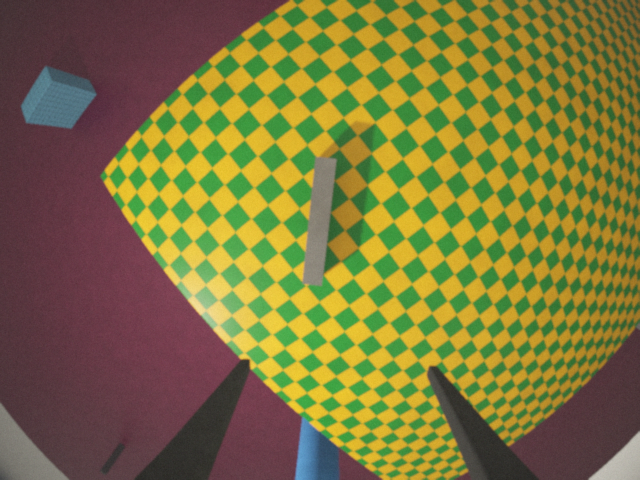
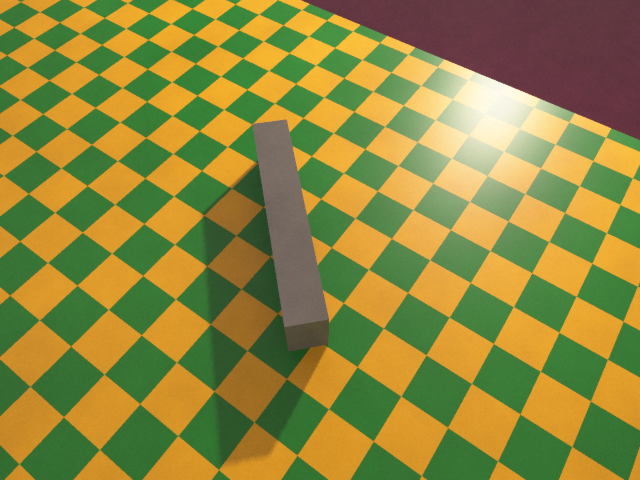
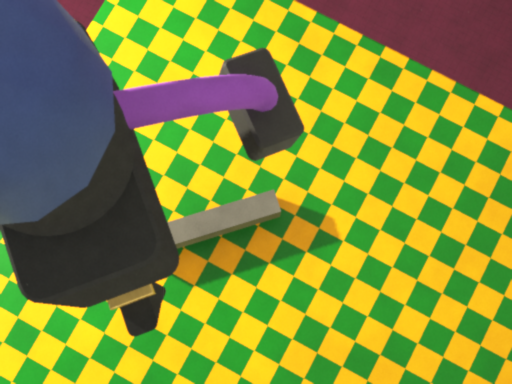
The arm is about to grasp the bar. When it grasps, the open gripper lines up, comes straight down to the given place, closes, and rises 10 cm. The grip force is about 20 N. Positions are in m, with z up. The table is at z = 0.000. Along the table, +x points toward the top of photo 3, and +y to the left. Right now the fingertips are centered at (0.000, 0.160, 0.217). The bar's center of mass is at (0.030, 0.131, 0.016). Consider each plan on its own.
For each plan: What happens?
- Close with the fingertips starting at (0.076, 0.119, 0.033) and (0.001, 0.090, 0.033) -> The fingers miss it, and close on air.
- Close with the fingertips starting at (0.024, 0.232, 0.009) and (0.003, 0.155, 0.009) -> It slips out as the fingers close.
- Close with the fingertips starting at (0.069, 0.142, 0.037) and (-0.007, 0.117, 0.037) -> The fingers miss it, and close on air.
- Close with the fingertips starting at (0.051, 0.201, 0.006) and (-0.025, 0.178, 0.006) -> It's held firmly, and lifts cleanly.
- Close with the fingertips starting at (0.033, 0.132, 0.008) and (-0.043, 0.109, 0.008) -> A finger hits the bar on the way in.
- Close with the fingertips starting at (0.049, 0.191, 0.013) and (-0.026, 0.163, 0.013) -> It's held firmly, and lifts cleanly.
